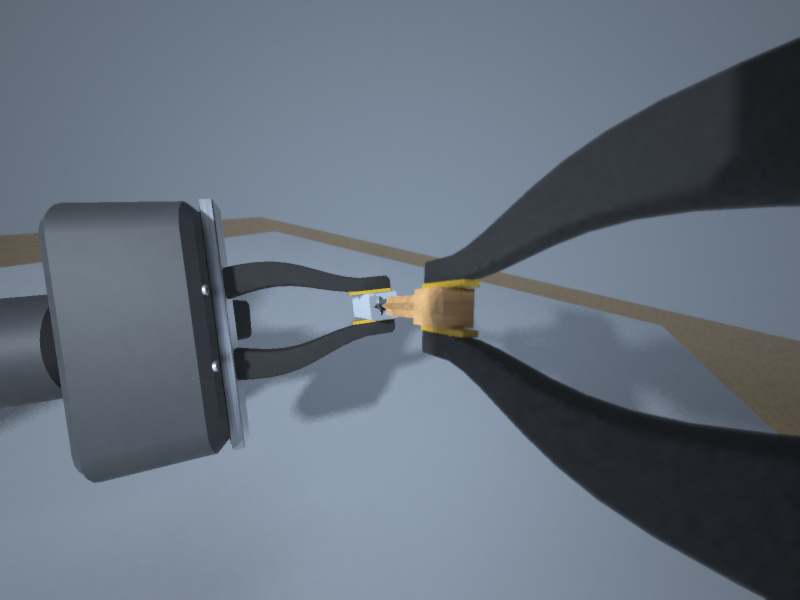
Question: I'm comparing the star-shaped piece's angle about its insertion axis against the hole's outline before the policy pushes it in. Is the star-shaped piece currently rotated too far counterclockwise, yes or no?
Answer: No.
